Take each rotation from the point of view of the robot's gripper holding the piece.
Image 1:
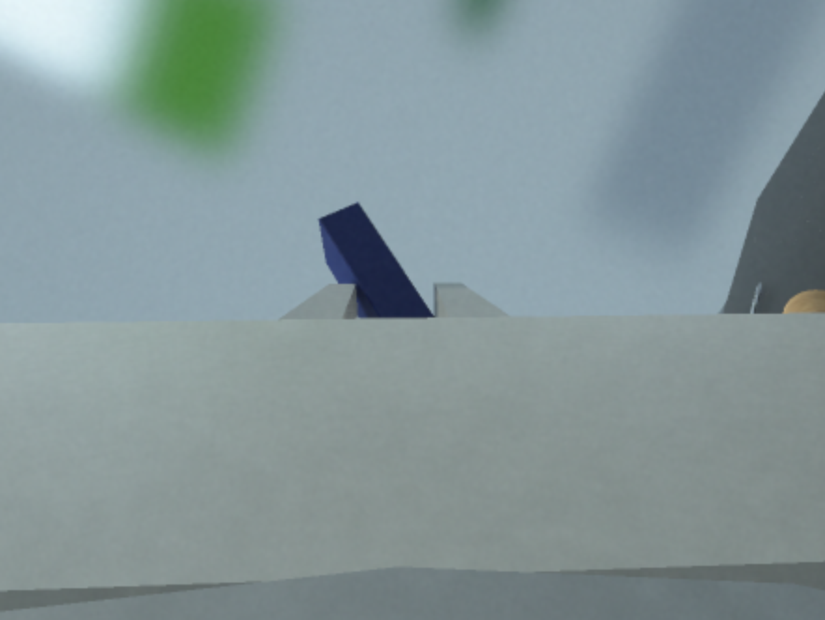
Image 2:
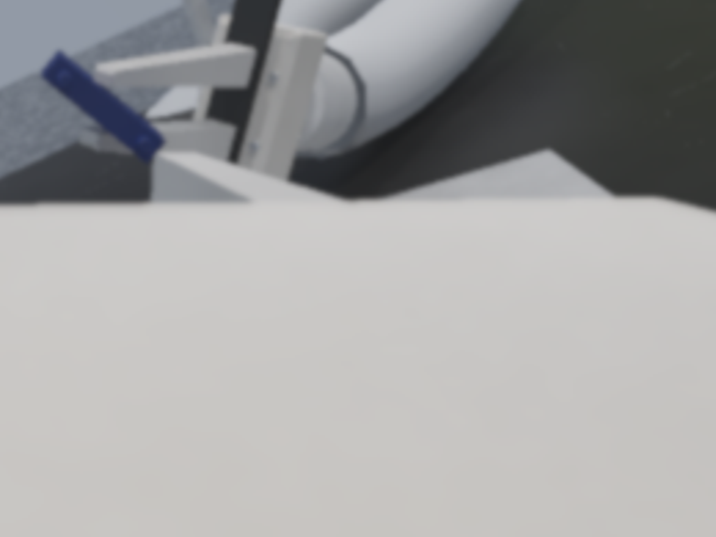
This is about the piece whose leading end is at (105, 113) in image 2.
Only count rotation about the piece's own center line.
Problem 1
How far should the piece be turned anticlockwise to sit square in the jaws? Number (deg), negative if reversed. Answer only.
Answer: -29
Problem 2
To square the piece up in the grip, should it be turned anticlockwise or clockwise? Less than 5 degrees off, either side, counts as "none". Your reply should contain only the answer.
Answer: Clockwise
